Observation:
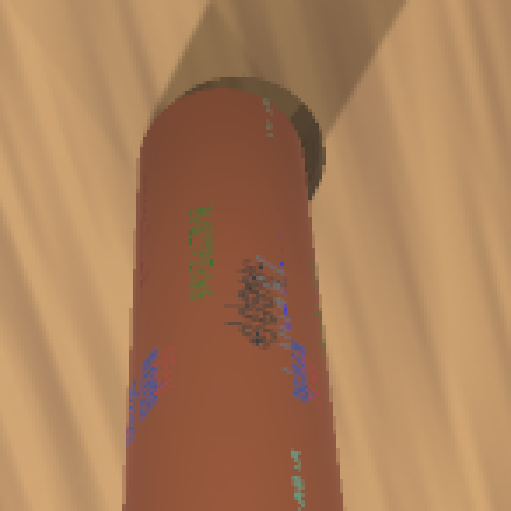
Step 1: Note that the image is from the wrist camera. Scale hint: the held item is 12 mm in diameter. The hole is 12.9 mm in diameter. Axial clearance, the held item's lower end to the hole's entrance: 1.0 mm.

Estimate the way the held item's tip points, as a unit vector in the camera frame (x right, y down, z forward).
[0.05, -0.46, 0.89]
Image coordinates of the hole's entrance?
[236, 157]
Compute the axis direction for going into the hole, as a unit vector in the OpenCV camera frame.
[0.05, -0.46, 0.89]
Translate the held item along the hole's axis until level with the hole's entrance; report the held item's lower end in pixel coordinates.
[220, 159]
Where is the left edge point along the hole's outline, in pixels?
[149, 162]
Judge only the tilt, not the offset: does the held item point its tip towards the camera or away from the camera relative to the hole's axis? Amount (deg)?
0.0 deg
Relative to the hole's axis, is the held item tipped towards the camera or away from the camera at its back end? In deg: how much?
0.0 deg
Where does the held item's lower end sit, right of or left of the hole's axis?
Left
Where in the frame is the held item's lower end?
[221, 164]
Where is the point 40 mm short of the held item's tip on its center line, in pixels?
[230, 444]
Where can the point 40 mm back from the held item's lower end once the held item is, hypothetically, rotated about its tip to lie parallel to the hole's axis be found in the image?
[230, 444]
